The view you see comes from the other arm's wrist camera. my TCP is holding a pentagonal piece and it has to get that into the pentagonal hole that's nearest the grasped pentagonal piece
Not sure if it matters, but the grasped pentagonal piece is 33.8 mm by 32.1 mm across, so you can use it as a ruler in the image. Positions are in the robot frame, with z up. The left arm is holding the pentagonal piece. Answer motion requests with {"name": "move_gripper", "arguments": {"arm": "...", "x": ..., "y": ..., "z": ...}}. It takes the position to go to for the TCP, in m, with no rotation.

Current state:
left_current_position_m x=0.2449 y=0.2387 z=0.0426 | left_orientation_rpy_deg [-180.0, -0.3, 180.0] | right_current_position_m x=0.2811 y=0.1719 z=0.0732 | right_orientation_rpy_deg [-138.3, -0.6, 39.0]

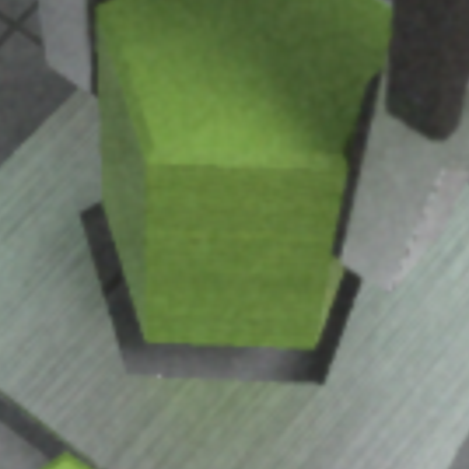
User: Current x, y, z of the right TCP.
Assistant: x=0.2811 y=0.1719 z=0.0732
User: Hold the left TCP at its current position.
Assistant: {"name": "move_gripper", "arguments": {"arm": "left", "x": 0.2449, "y": 0.2387, "z": 0.0426}}
